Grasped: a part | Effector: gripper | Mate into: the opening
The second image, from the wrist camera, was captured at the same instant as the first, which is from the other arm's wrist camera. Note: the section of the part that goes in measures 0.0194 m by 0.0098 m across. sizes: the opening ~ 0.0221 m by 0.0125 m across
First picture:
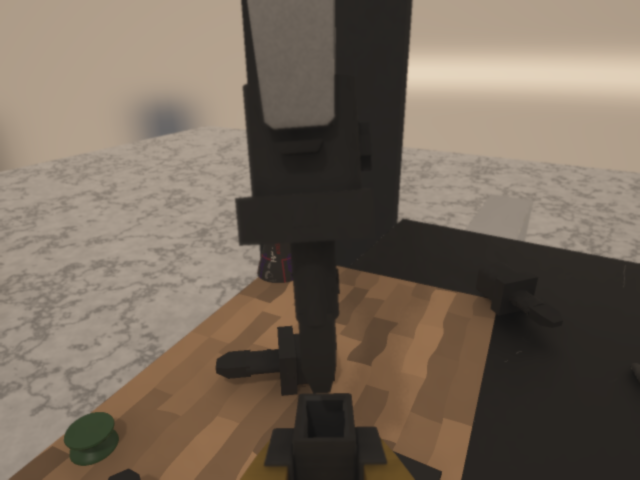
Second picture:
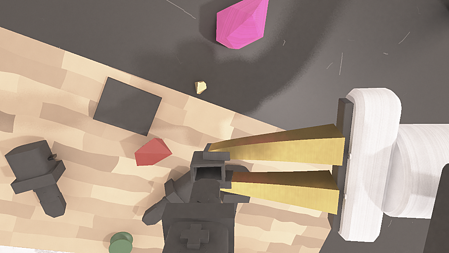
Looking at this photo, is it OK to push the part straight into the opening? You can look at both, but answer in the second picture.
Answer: Not yet. Swing the part's rear end 3 degrees toward the camera, pivoting on its tip. Then guide it straight in.

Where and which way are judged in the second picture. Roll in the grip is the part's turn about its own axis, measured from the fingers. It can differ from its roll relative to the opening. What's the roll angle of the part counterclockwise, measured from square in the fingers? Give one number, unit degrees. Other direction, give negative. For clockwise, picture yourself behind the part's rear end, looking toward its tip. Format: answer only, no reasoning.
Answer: 0

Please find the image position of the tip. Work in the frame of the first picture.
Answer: [322, 385]

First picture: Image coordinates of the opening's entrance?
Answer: [324, 415]

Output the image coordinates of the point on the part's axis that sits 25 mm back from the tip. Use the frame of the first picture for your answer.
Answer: [317, 306]

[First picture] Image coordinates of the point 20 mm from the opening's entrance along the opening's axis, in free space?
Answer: [323, 354]

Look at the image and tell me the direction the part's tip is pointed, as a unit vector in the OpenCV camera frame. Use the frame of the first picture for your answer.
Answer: [0.07, 0.99, 0.12]

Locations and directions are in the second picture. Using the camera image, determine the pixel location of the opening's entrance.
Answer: [207, 174]

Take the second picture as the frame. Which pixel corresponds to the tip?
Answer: [207, 181]

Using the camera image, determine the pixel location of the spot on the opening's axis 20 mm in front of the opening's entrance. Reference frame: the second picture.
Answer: [206, 188]

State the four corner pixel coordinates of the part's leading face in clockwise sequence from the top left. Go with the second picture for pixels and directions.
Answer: [201, 178], [214, 178], [214, 184], [201, 184]

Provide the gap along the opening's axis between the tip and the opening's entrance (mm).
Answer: 10 mm

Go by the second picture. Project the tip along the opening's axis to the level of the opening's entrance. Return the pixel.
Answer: [208, 174]

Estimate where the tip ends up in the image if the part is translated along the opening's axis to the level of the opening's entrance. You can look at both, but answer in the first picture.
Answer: [323, 416]
